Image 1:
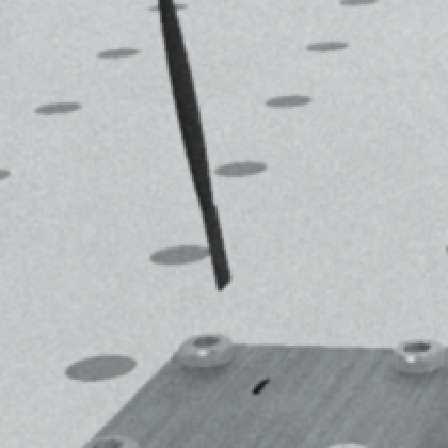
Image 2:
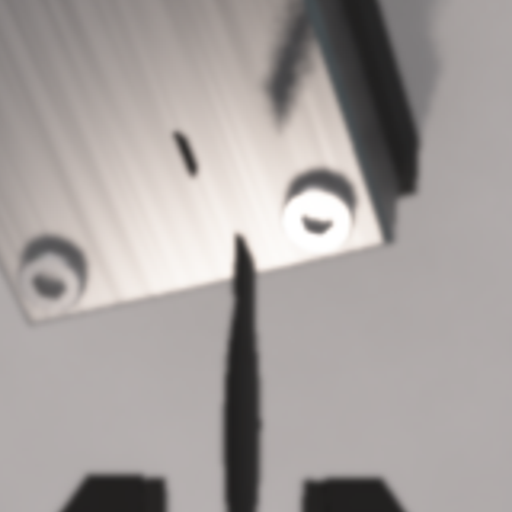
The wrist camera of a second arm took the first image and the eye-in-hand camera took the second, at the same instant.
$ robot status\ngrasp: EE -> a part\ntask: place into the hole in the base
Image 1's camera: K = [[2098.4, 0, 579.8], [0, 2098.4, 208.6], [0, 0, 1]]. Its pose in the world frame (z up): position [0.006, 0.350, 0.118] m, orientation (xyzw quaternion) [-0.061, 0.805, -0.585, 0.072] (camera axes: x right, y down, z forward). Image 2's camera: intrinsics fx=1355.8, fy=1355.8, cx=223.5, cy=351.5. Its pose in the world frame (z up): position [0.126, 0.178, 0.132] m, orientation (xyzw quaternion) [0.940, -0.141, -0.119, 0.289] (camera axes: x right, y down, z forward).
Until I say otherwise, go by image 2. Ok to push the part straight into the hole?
No. Swing the part's tail end 6° left and 2° away from the camera, pivoting on its tip. Shift the part 7.4 mm left and 1.3 mm towards the camera. Then guide it straight in.
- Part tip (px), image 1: (223, 286)
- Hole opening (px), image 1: (260, 386)
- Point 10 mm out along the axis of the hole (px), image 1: (252, 307)
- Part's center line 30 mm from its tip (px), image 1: (173, 41)
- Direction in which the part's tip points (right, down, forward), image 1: [0.15, 0.96, 0.26]
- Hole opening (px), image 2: (187, 153)
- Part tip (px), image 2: (246, 250)
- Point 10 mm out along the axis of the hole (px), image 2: (167, 208)
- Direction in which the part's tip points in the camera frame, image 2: [0.03, -0.57, 0.82]
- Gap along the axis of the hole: 10.6 mm
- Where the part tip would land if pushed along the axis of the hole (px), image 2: (261, 190)
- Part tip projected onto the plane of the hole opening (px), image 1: (232, 368)

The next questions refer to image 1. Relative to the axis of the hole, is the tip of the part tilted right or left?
Right
